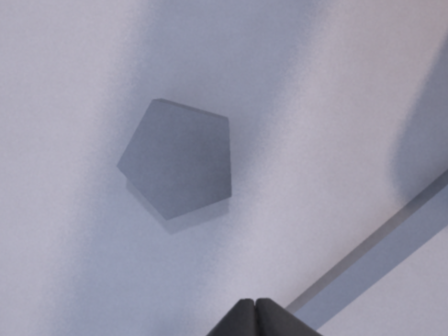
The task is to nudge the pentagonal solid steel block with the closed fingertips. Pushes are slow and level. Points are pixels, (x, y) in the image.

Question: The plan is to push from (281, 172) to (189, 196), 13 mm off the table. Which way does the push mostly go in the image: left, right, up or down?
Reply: left

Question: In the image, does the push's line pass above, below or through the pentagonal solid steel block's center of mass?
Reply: Below it

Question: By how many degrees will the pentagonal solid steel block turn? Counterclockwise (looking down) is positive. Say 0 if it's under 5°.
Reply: -47
